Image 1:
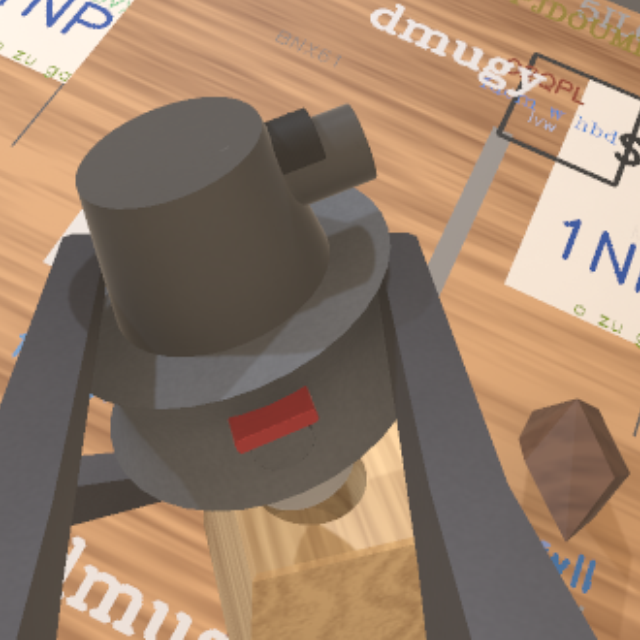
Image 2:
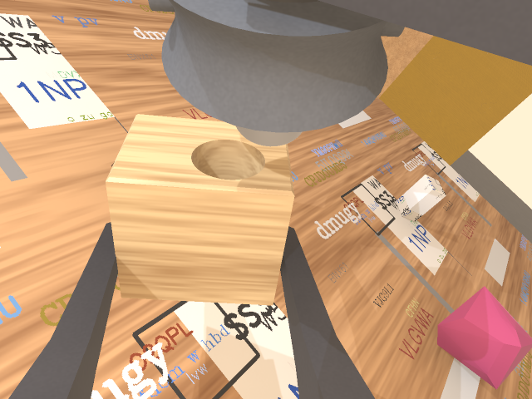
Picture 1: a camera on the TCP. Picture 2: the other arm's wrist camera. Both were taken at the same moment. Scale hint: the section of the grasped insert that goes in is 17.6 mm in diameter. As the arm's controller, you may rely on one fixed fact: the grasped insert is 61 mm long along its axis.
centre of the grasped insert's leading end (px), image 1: (302,464)
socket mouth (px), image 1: (309,476)
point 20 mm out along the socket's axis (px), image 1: (314,392)
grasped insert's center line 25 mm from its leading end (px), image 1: (255,352)
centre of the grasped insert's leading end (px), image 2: (269,120)
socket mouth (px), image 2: (228,158)
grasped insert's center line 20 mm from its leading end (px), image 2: (275,51)
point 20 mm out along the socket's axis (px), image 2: (233,89)
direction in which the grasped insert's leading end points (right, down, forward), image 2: [-0.06, 0.57, 0.82]
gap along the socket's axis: 14.5 mm
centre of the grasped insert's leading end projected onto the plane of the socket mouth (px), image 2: (263,169)
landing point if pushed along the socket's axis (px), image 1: (299,525)
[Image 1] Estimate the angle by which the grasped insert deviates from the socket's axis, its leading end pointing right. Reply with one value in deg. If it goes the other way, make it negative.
18
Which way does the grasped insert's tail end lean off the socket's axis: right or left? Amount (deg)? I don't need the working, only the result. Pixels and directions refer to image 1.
left, 18°
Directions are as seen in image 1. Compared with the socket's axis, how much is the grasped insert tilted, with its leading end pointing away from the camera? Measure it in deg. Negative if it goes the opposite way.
2
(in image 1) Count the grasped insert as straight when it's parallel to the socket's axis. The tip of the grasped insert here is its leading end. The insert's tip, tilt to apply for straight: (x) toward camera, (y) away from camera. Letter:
x
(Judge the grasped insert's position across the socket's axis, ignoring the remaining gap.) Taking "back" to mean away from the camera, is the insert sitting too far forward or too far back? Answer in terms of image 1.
too far forward
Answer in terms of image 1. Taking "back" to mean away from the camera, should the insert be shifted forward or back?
back
